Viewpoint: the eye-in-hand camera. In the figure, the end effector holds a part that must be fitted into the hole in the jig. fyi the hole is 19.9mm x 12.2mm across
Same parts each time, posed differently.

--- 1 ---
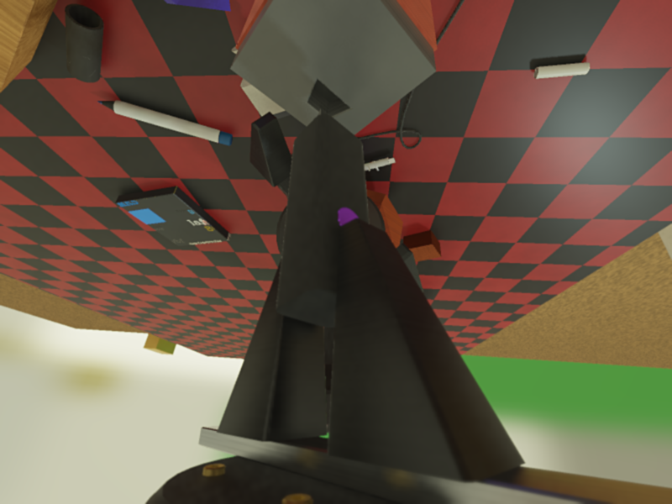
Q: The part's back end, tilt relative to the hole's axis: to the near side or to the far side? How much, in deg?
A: 6° to the near side

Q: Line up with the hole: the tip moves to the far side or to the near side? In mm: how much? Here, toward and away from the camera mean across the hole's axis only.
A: 2 mm to the near side

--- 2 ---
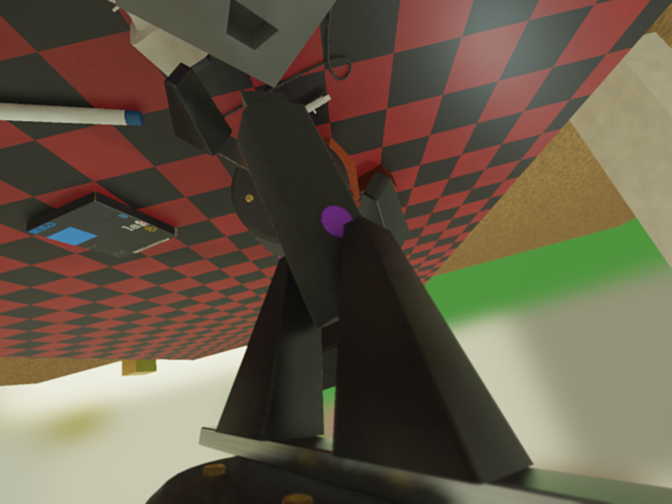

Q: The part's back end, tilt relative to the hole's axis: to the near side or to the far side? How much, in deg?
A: 4° to the far side

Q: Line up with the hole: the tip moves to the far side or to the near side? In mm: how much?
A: 11 mm to the near side
